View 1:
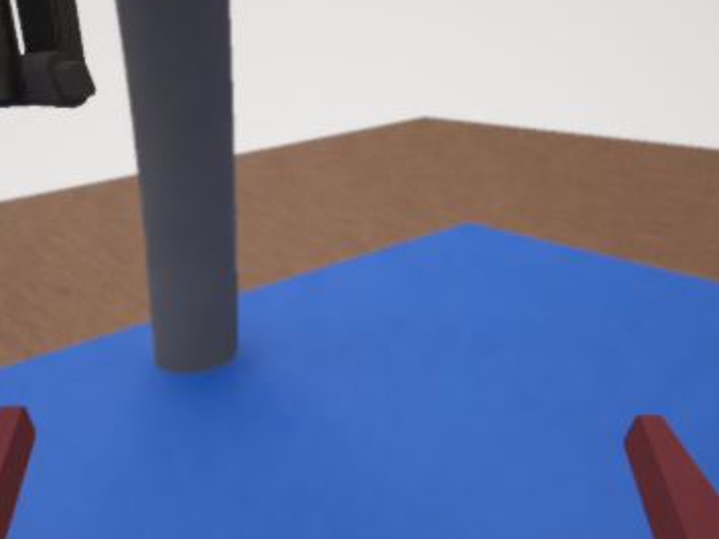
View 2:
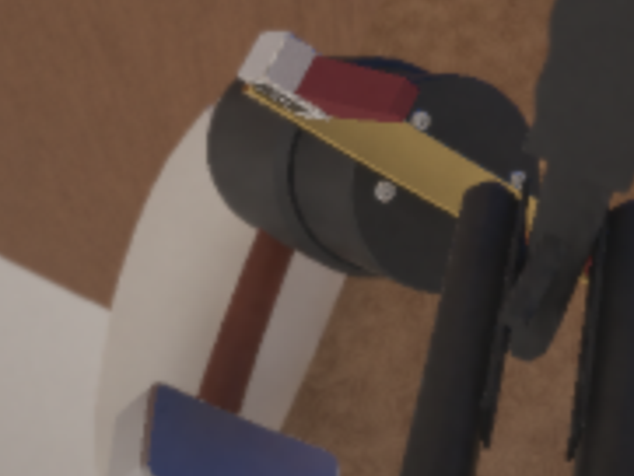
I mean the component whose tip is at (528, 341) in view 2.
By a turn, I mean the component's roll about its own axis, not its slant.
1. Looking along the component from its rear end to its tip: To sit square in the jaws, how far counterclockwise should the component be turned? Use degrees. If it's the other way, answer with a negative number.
17
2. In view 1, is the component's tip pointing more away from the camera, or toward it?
toward
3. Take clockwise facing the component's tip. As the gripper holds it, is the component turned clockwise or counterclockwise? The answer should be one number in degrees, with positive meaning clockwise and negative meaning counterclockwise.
-17
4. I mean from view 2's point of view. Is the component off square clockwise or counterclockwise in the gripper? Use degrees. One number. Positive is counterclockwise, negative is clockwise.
-17
